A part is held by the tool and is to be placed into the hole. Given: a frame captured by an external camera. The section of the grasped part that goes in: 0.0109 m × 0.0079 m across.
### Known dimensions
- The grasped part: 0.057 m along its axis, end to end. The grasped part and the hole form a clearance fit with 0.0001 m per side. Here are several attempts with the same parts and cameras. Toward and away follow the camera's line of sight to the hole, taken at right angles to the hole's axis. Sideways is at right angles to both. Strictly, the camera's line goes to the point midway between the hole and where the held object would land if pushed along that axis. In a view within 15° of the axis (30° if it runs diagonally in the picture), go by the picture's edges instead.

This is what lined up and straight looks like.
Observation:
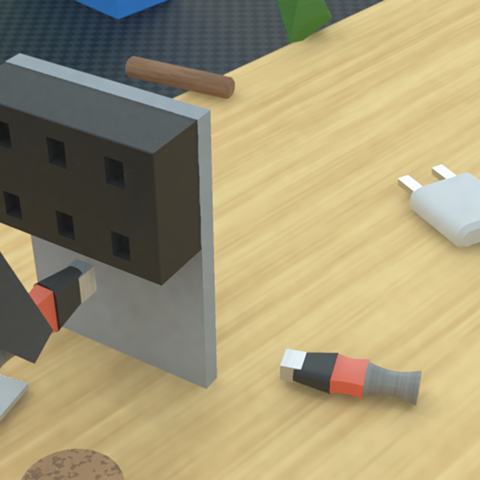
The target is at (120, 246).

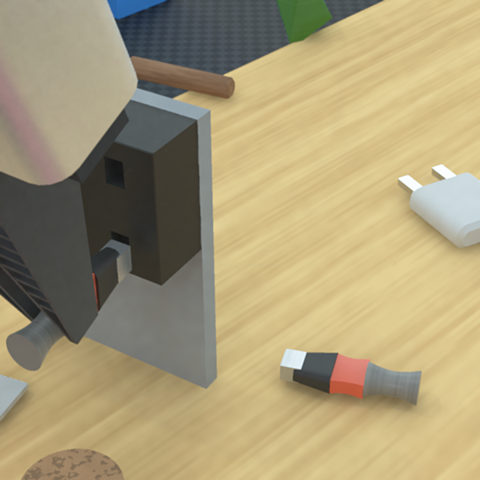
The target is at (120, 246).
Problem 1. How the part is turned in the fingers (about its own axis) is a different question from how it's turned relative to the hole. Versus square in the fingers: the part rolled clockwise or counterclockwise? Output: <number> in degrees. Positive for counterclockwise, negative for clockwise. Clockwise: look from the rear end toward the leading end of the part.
-0.1
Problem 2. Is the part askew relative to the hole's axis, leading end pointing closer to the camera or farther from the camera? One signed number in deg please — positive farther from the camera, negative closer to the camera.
0.6
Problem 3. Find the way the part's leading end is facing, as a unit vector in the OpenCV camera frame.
[0.48, -0.54, 0.69]
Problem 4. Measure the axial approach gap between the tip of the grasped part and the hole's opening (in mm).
6 mm

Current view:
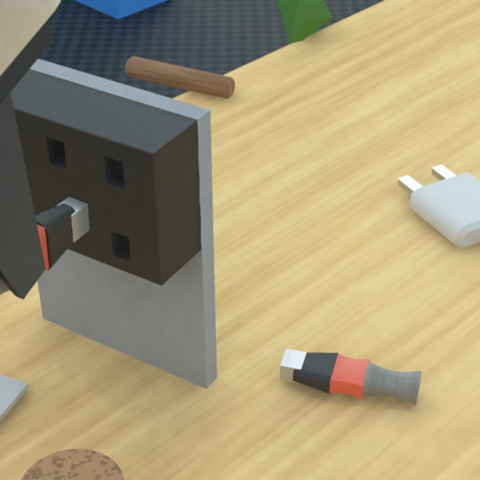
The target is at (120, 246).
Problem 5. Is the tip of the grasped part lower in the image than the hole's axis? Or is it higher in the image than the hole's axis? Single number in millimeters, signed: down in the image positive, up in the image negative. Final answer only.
-18
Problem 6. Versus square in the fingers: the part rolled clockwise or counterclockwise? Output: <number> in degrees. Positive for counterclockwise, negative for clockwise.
0.0
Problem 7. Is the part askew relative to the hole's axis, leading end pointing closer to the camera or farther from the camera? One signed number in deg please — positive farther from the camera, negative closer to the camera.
-0.1
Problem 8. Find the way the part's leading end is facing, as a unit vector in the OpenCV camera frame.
[0.53, -0.50, 0.69]
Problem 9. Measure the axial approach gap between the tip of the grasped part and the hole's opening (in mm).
16 mm

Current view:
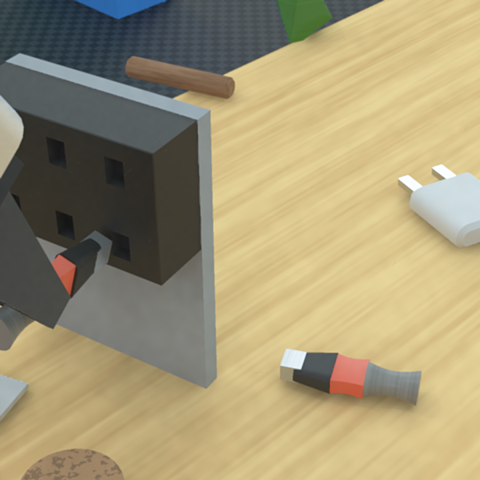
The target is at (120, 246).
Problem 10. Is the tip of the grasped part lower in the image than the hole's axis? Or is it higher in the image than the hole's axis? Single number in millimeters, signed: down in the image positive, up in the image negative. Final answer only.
-4
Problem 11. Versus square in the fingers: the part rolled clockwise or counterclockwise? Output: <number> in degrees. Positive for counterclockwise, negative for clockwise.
-16.3
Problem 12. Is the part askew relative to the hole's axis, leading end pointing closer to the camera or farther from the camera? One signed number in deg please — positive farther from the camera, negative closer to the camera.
0.4
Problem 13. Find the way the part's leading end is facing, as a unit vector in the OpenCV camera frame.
[0.52, -0.49, 0.70]
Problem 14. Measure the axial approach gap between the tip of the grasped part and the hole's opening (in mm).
2 mm

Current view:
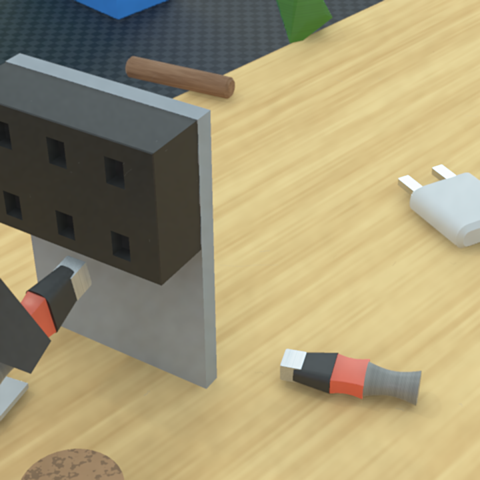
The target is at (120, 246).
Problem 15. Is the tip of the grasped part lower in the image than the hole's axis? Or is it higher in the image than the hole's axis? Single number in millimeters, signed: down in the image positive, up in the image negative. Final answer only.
-3
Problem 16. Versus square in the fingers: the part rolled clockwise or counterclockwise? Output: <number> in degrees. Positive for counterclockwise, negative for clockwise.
-0.9
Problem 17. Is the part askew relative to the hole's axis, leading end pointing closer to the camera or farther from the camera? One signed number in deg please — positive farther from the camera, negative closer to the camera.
-6.8
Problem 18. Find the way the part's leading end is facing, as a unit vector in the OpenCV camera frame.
[0.50, -0.64, 0.59]
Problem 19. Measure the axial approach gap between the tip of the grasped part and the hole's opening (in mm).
23 mm

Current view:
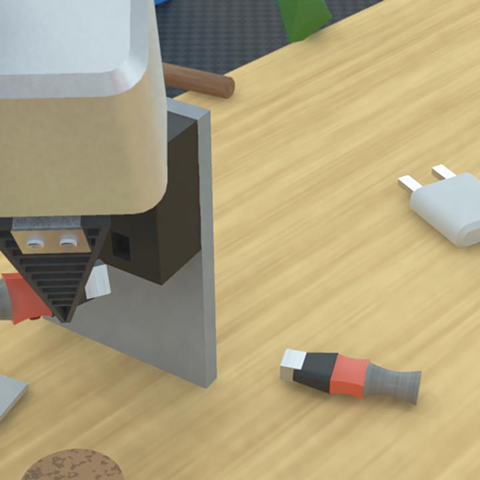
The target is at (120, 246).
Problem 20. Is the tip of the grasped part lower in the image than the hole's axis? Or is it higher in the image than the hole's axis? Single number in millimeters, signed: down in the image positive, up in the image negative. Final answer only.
5
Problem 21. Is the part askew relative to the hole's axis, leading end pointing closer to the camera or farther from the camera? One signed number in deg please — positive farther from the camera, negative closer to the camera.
-24.0
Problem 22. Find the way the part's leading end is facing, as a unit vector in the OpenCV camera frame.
[0.92, -0.22, 0.33]
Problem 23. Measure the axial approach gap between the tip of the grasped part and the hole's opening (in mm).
13 mm

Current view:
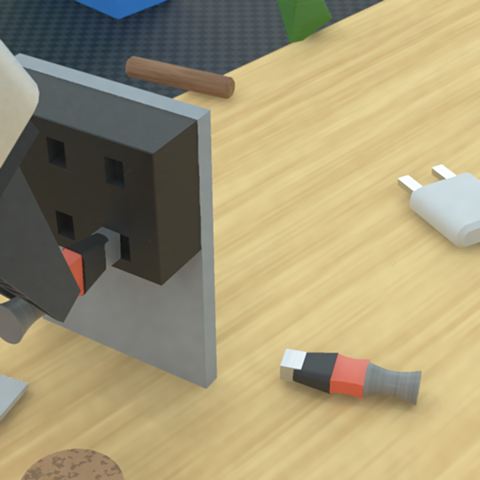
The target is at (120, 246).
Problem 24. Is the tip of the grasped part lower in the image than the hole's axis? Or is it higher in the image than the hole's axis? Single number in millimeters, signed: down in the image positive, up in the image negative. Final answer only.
-3
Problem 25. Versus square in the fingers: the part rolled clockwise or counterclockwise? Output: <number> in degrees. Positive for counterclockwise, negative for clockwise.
-3.1
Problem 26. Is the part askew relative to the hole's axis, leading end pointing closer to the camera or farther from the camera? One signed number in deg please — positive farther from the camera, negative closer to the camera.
1.5
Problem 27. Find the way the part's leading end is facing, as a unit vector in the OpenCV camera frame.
[0.52, -0.47, 0.71]
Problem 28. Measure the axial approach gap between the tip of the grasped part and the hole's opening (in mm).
0 mm
